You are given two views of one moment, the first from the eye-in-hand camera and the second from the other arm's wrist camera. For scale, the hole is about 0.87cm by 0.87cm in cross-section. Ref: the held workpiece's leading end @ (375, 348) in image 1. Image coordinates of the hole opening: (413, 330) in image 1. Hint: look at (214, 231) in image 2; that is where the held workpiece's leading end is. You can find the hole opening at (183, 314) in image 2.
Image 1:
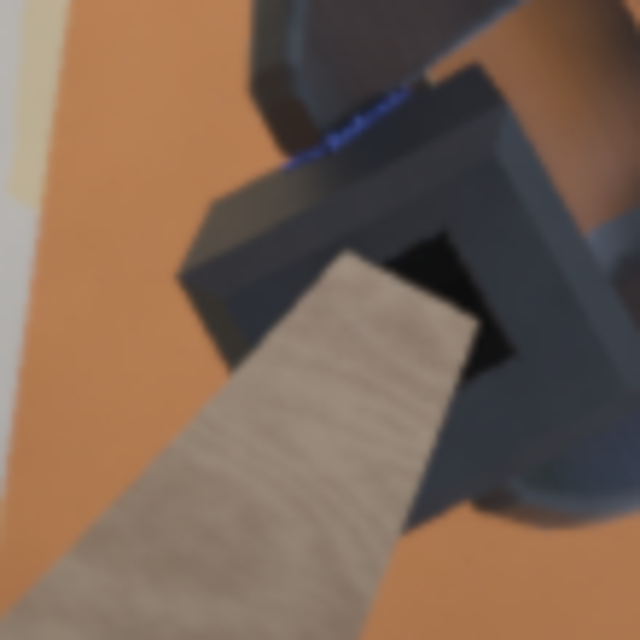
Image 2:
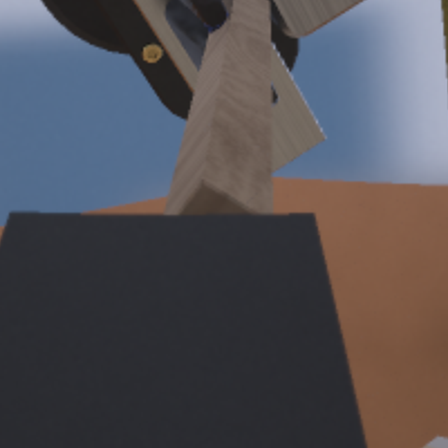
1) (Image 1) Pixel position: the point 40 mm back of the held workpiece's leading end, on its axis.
(229, 586)
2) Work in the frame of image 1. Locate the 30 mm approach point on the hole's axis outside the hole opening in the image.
(432, 479)
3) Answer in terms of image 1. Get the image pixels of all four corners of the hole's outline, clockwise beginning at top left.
(309, 301), (444, 230), (516, 357), (381, 427)
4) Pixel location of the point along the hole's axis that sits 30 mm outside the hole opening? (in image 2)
(187, 127)
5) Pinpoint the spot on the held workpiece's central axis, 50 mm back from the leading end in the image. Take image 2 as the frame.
(236, 58)
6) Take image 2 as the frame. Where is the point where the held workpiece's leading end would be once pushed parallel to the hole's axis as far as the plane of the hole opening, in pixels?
(217, 324)
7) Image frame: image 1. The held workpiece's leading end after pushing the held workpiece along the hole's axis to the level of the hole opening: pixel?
(373, 300)
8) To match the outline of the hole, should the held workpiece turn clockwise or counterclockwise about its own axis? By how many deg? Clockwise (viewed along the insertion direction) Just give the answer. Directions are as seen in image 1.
Clockwise, 33 deg
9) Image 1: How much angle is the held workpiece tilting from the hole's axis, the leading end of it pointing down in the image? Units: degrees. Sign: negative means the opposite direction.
+2
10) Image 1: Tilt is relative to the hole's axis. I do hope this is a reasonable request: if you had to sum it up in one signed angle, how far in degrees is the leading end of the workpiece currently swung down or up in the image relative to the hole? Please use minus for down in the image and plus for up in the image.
-2°
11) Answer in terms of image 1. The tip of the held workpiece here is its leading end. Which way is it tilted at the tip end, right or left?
right
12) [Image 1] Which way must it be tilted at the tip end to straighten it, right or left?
left
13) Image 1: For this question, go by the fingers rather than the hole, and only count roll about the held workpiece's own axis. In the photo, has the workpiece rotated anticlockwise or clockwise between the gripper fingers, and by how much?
It has rotated 28° clockwise between the fingers.
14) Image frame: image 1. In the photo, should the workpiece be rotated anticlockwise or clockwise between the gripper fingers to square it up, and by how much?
It should be rotated 28° anticlockwise between the fingers.
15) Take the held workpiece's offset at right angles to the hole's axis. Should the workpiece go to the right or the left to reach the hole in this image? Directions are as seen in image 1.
The right
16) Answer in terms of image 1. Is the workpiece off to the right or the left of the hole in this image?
The left
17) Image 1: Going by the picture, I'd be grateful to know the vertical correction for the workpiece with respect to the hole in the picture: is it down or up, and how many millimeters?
Down, 2 mm
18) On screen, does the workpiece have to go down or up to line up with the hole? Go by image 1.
Down
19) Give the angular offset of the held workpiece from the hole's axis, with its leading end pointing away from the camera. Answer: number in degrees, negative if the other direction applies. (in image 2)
-5
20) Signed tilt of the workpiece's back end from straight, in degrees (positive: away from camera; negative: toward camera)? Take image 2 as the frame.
+5°
